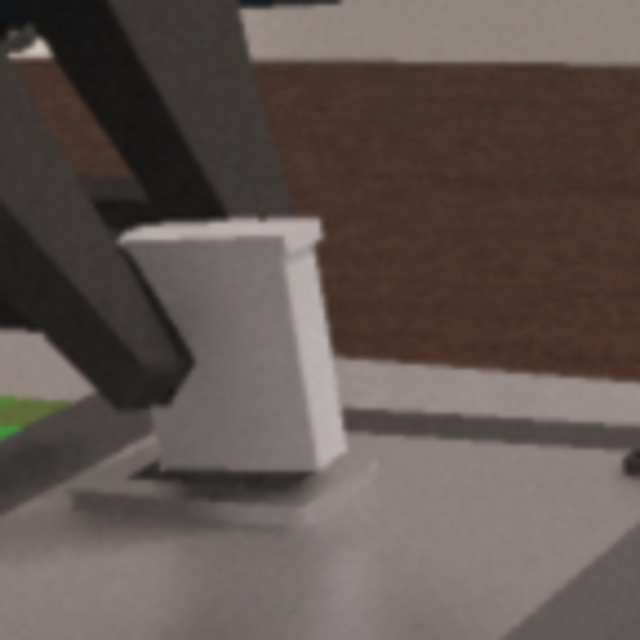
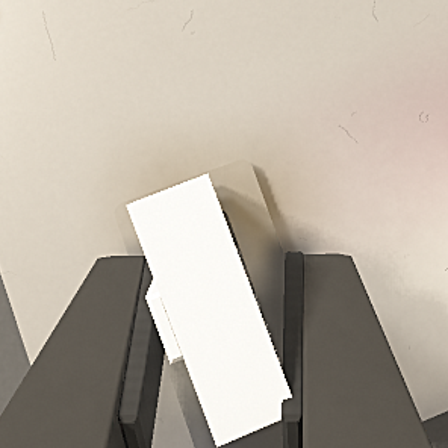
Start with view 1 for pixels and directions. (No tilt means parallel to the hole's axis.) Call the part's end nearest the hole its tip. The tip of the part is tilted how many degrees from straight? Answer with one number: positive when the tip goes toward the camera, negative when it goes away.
+2°
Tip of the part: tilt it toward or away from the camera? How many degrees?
Away, 2°
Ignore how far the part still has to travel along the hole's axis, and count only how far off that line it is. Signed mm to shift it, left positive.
3.6 mm
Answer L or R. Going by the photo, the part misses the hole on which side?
R
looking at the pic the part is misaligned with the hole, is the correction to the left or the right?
to the left
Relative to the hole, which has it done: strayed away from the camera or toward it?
toward
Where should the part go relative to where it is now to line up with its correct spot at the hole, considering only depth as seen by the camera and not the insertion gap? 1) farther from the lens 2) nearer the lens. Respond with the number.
1
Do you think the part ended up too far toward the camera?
Yes
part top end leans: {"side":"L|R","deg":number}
{"side":"L","deg":2}
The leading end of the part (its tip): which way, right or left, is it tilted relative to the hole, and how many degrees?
Right, 2°
